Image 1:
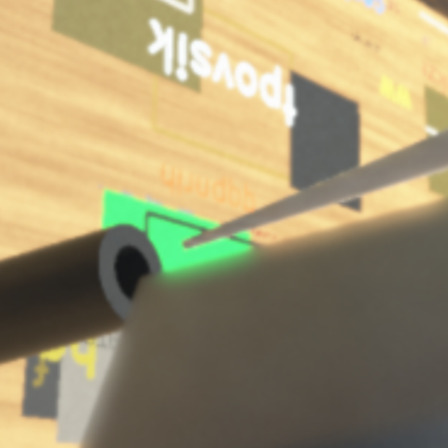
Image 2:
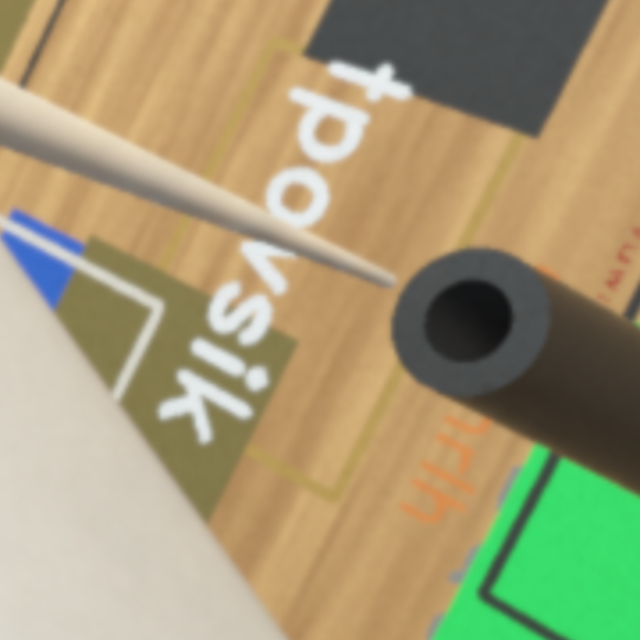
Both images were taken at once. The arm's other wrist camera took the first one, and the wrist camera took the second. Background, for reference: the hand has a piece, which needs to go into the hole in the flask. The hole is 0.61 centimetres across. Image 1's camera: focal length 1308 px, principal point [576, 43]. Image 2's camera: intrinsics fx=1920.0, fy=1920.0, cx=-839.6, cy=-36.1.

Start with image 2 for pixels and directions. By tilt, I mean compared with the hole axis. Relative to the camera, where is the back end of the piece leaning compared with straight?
Away from the camera
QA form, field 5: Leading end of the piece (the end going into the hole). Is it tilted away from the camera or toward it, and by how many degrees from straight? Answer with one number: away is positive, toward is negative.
-1.7°
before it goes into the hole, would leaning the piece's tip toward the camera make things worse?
yes
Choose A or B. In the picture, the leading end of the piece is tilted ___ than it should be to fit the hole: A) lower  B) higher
B
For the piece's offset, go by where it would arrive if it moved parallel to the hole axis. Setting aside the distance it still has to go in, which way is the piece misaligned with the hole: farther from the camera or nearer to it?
Farther
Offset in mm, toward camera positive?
-1 mm
